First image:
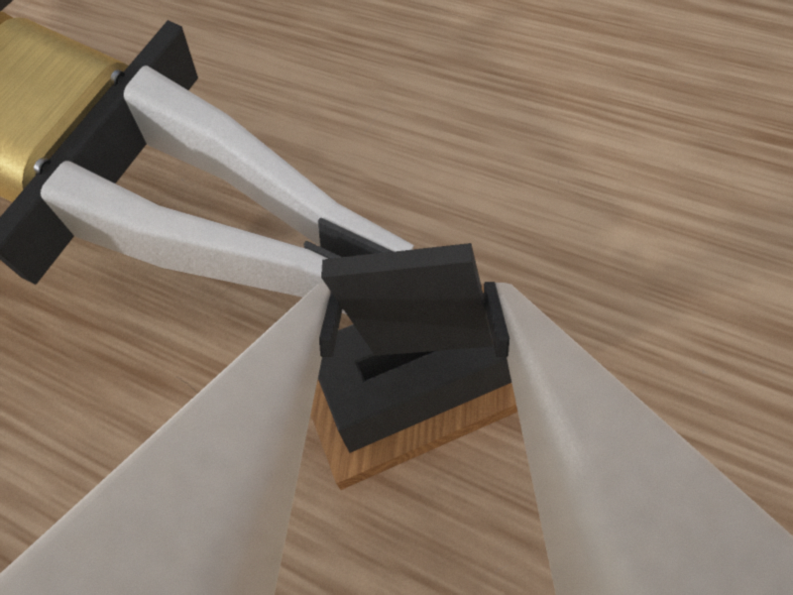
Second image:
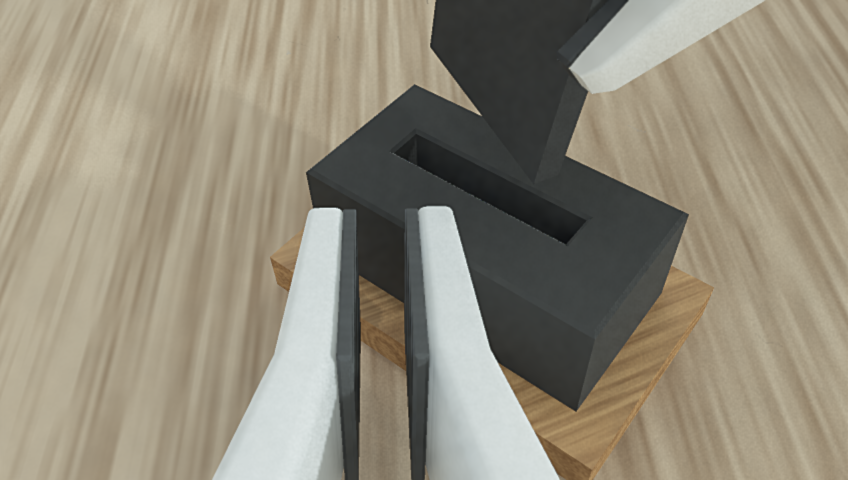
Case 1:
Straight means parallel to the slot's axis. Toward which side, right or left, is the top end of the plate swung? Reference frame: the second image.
right

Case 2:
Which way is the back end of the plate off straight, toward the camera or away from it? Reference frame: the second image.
Toward the camera, by 5°.

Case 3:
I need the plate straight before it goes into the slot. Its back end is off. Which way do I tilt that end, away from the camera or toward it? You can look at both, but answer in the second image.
Away from the camera.

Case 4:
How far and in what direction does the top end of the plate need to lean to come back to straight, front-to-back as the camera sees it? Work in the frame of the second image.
5° away from the camera

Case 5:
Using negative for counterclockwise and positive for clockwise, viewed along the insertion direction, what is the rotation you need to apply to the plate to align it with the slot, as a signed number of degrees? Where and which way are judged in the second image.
-24°

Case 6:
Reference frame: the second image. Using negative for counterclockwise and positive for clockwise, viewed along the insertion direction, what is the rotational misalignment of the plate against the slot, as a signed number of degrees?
+24°

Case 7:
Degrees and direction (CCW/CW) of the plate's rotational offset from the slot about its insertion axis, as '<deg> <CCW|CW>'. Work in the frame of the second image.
24 CW

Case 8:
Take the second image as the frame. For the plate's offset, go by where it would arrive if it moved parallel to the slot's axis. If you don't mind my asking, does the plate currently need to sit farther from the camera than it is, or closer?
closer

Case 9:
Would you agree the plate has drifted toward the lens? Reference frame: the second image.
No

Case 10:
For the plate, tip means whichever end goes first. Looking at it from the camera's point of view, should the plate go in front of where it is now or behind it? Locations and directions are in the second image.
front
